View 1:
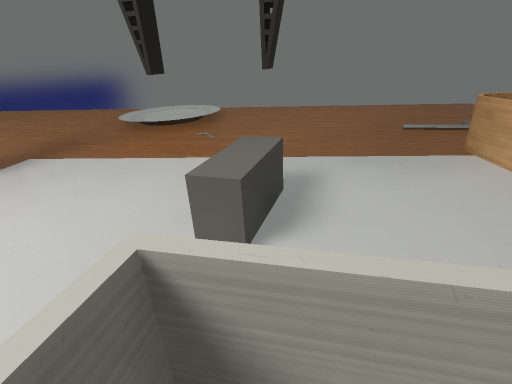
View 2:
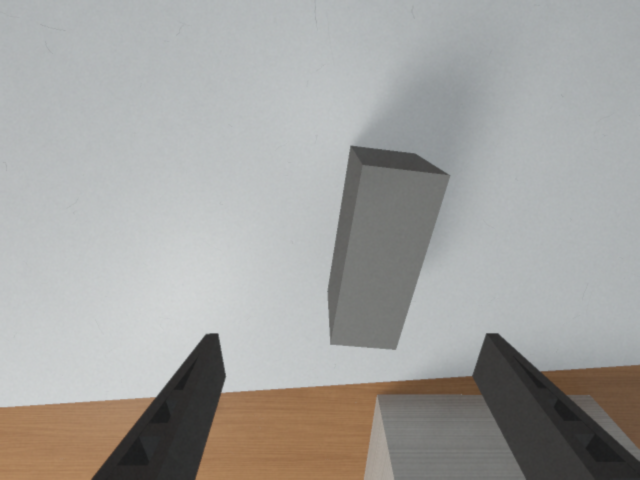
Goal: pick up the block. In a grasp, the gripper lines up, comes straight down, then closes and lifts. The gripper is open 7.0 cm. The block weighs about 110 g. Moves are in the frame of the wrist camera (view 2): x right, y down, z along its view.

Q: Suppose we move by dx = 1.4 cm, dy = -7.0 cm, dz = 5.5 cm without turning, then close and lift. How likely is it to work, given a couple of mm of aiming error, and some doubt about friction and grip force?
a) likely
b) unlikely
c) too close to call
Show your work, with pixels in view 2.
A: Open fingertips: (291, 155) and (445, 156)
Their height above the table: 1.4 cm
Way in: clear.
The fingers overlap it by 3.0 cm from their tips.
Width at the pads: 3.2 cm
Once gripped, the pads press on it head-on.
Weight: about 110 g
Center of mass: (373, 248), 4.2 cm horizontally from the middle of where it's gripped
The pads can hold that.
Answer: a
